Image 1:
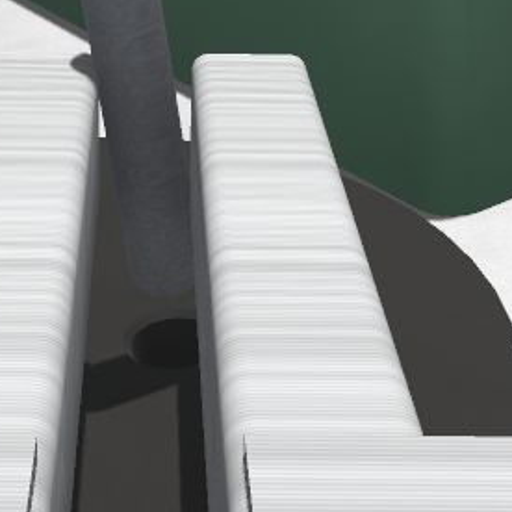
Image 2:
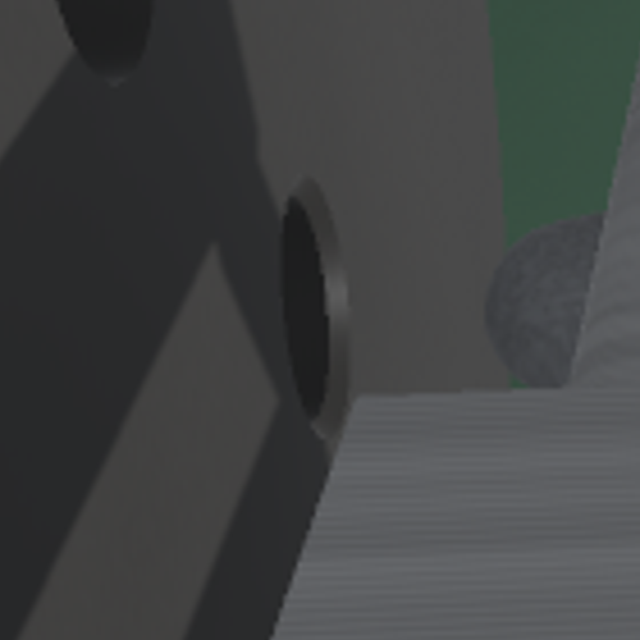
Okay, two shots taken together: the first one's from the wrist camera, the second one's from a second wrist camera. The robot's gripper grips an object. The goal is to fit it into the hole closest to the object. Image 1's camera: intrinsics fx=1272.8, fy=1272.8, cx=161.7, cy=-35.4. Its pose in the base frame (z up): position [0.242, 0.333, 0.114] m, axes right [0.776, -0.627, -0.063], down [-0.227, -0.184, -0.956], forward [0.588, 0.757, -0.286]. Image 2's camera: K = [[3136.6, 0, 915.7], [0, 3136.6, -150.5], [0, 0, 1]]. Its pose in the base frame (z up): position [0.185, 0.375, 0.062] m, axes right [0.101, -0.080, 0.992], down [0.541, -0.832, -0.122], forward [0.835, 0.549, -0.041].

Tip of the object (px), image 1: [170, 290]
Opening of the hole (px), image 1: [175, 337]
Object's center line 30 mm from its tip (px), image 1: [131, 62]
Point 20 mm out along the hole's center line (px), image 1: [165, 195]
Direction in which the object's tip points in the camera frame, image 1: [0.15, 0.95, 0.29]
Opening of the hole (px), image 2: [317, 306]
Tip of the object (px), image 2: [489, 325]
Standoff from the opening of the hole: 9.6 mm
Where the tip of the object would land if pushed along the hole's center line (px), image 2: [299, 348]
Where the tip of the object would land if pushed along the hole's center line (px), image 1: [175, 359]

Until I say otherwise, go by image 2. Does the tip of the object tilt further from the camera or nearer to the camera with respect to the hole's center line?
Further

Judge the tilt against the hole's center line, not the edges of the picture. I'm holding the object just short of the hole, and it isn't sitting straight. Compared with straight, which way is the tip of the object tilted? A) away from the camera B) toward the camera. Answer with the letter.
A

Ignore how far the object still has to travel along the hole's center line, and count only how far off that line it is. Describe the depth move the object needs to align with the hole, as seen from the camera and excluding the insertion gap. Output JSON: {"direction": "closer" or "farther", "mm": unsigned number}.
{"direction": "farther", "mm": 4.3}

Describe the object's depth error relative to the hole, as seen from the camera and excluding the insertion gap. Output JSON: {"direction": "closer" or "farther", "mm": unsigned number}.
{"direction": "closer", "mm": 4.3}

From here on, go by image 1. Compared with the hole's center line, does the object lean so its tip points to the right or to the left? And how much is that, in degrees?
Right, 5°
